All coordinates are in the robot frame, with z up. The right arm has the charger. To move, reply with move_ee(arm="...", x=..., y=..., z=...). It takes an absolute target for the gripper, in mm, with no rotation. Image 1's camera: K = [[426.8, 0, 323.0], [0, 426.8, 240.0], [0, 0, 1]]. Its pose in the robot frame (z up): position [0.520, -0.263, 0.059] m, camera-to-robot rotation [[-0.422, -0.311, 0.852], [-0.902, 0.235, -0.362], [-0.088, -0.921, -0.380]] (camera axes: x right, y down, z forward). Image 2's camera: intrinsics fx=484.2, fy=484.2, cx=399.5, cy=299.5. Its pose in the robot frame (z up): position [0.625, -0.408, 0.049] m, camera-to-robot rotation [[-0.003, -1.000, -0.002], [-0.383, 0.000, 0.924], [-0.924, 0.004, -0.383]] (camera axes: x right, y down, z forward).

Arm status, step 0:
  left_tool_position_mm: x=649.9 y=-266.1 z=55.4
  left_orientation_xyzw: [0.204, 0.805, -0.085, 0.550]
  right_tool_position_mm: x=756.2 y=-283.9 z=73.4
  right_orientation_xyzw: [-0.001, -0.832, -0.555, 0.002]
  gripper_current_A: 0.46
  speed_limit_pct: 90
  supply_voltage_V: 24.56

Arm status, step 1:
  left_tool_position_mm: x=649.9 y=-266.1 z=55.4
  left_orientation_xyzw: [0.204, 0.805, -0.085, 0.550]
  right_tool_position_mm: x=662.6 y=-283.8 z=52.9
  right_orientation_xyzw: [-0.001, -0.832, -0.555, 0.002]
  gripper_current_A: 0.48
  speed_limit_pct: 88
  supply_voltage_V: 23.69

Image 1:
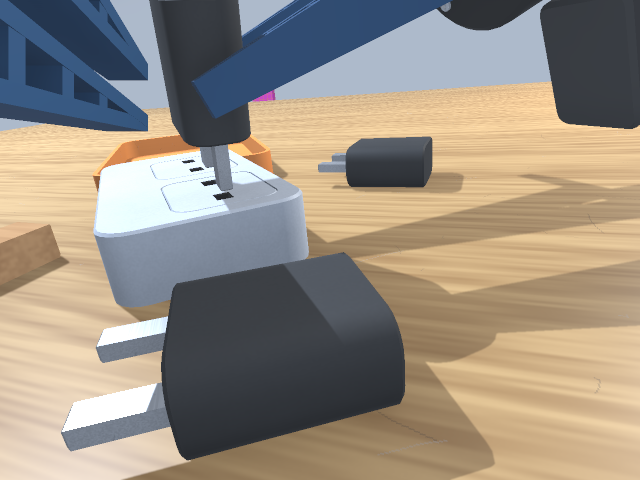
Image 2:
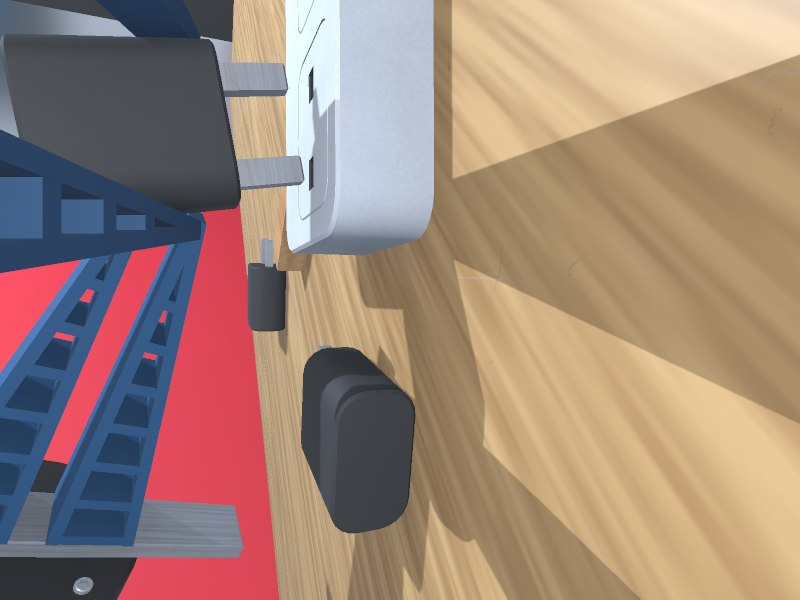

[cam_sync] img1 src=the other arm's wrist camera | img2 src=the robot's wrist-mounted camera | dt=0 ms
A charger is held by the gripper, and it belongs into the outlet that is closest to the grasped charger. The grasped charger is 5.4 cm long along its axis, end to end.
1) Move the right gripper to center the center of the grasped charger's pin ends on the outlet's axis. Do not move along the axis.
move_ee(arm="right", x=662.5, y=-282.7, z=52.9)
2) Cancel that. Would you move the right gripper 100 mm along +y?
move_ee(arm="right", x=662.6, y=-183.8, z=52.9)
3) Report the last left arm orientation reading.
[0.204, 0.805, -0.085, 0.550]
